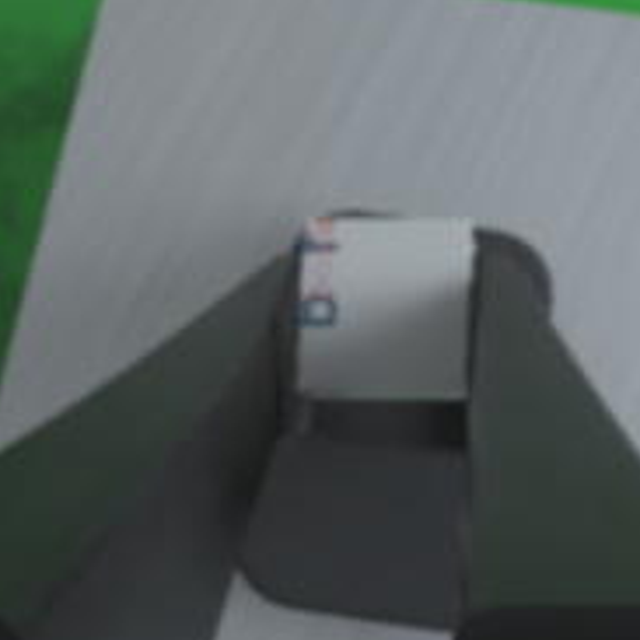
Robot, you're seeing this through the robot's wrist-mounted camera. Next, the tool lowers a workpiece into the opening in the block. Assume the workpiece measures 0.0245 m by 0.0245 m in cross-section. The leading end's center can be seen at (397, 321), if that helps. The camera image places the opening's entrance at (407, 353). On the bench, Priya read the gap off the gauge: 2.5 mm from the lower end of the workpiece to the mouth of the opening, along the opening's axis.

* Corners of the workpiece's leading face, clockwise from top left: (328, 249), (470, 249), (469, 396), (321, 396)
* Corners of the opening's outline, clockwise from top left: (339, 257), (503, 280), (479, 454), (307, 428)
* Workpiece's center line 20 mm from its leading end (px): (386, 305)
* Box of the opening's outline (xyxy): [307, 257, 503, 454]
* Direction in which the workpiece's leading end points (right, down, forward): [0.00, 0.31, 0.95]
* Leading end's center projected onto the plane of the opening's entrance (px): (398, 323)

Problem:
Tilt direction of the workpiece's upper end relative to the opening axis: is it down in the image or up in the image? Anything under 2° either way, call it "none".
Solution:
none

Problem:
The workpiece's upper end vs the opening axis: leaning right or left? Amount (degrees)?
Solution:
0°

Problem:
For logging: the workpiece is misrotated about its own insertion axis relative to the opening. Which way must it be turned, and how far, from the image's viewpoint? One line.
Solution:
clockwise 8 degrees

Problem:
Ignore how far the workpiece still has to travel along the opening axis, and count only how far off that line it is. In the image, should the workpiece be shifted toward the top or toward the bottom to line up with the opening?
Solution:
Toward the bottom

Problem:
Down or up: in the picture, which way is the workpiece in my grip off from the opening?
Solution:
up
